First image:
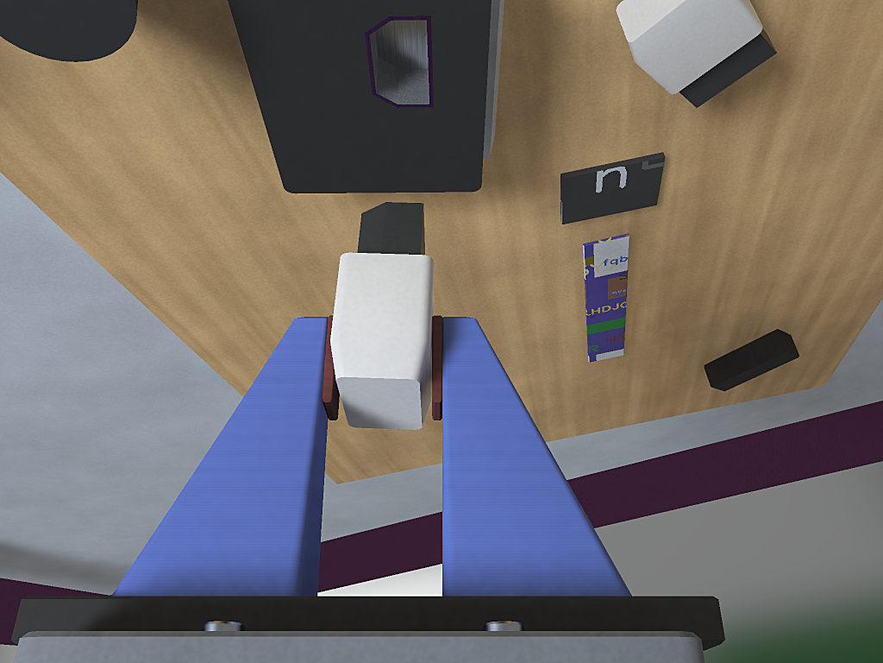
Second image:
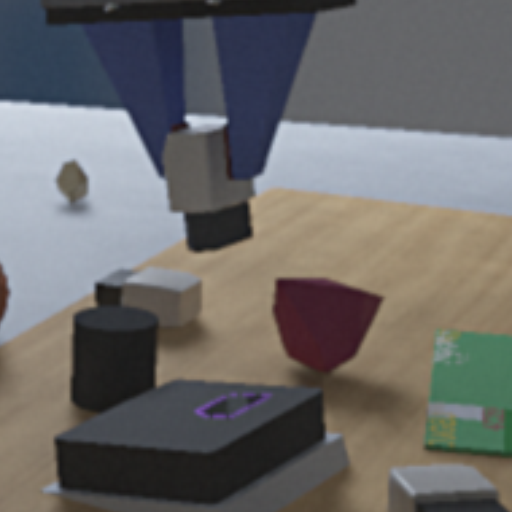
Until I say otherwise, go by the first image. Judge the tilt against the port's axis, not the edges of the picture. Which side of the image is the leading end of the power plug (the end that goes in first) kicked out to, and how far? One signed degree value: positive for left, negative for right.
-2°

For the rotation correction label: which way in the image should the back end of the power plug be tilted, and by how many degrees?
Right, 2°
